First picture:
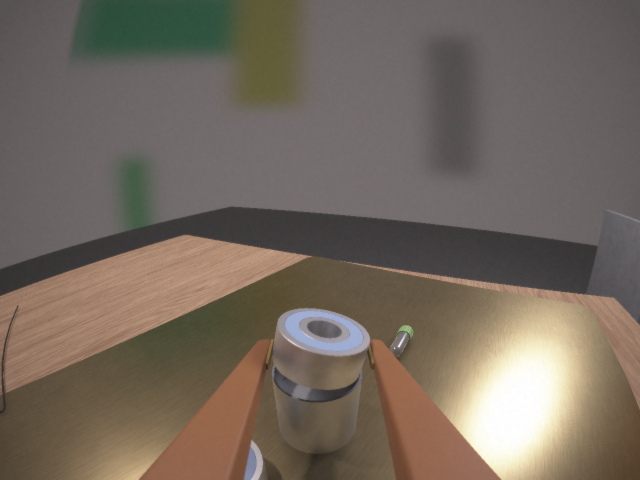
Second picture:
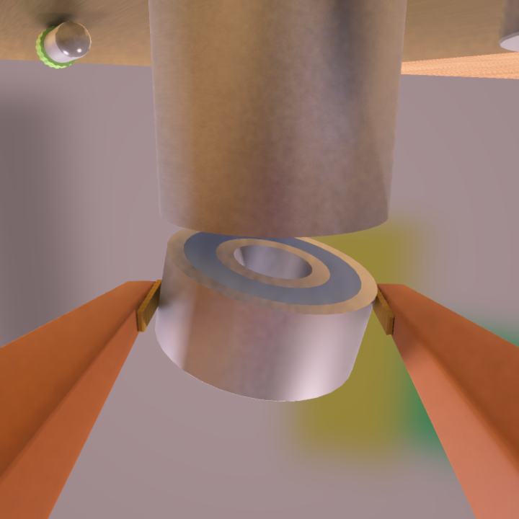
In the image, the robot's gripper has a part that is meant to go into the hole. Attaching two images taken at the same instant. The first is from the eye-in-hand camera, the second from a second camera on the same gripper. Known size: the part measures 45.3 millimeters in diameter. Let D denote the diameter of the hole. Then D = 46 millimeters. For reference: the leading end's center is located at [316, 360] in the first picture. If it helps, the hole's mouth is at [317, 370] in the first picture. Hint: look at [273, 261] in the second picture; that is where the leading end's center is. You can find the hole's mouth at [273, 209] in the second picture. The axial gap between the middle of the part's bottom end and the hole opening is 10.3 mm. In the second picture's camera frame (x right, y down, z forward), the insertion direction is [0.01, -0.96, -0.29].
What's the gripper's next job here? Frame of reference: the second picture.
Tilt the part's tail end 11° to the right and 5° toward the viewer, pivoting on its leading end. Move the part 4.3 mm away from the viewer. Then push it straight in.
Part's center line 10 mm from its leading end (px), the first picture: [320, 344]
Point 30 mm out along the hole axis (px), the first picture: [316, 324]
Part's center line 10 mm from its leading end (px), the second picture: [263, 302]
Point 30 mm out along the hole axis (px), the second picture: [271, 336]
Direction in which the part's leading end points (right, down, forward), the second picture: [0.20, -0.91, -0.37]
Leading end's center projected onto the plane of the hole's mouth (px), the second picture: [274, 213]
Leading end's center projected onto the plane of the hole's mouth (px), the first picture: [316, 375]
